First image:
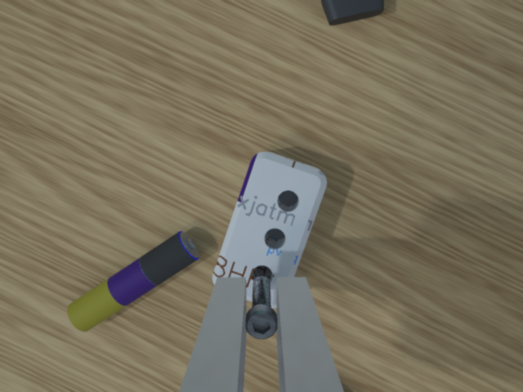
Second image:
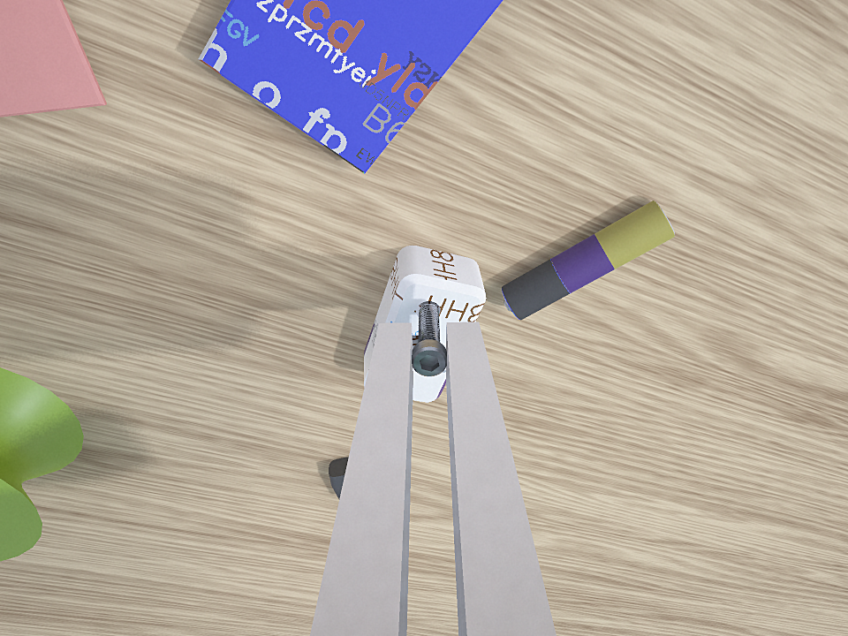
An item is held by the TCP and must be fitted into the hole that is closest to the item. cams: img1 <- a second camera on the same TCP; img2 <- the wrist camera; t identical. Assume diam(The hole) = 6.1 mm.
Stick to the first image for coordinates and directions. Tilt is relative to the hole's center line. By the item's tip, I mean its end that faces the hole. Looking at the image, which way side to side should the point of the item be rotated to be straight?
Right
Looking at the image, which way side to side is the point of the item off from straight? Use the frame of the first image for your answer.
Left
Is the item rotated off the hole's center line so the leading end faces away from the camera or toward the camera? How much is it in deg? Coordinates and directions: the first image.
Toward, 8°
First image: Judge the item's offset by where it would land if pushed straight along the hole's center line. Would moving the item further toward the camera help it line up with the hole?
Yes
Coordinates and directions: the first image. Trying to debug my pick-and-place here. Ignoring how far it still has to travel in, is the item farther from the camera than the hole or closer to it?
Farther
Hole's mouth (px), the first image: (262, 275)
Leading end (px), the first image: (261, 283)
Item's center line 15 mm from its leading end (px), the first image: (261, 311)
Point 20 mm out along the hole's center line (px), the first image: (256, 298)
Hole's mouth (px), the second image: (428, 310)
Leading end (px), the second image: (428, 311)
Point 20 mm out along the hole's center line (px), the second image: (435, 366)
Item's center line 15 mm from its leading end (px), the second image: (429, 345)
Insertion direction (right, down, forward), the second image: [-0.07, -0.64, 0.77]
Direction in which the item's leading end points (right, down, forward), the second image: [0.00, -0.51, 0.86]
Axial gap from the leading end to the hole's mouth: 0.0025 m
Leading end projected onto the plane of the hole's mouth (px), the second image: (428, 305)
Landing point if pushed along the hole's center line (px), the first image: (262, 281)
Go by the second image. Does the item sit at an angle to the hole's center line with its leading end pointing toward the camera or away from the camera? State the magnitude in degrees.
Away, 10°
